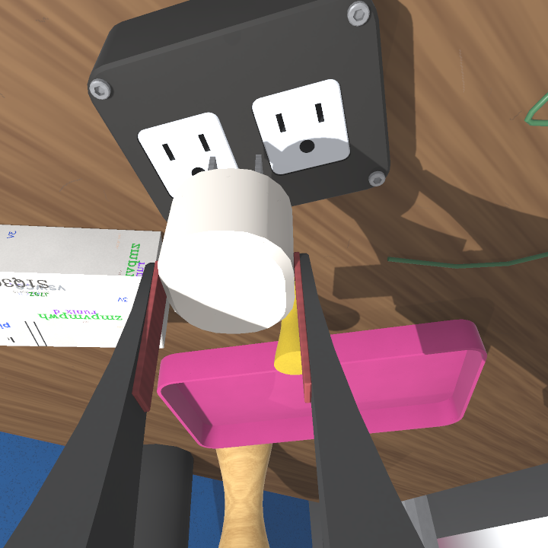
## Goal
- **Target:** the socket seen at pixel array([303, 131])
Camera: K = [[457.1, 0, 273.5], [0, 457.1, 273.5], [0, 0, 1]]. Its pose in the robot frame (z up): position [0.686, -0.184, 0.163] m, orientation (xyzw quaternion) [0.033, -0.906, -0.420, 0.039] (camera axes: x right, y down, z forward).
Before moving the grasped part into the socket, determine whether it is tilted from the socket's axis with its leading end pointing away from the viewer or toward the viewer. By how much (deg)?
away, 1 deg

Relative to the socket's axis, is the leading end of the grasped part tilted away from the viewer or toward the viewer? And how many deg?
away, 1 deg

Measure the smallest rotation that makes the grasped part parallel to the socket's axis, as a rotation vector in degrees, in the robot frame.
[-1, -3, 0]

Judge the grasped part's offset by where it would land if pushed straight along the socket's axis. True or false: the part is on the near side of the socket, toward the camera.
True

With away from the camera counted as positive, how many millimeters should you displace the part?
2 mm

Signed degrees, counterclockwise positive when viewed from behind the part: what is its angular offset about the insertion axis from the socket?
-12

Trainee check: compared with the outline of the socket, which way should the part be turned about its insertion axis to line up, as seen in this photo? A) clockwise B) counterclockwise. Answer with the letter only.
B

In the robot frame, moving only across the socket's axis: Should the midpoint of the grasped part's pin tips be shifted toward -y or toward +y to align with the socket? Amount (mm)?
-y, 1 mm

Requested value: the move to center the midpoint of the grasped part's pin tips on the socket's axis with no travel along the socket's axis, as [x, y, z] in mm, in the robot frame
[-20.9, -0.9, 0.0]

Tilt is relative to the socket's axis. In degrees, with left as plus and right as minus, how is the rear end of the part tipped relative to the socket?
+3°

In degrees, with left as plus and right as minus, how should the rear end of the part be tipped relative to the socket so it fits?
-3°

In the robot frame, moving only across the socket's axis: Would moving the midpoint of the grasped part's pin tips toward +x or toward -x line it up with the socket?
-x

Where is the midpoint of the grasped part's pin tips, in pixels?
(239, 179)

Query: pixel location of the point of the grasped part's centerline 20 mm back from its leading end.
(234, 226)

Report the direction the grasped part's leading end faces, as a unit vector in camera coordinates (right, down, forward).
[0.01, -0.75, 0.66]

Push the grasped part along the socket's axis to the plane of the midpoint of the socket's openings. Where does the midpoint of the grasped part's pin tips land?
(239, 130)
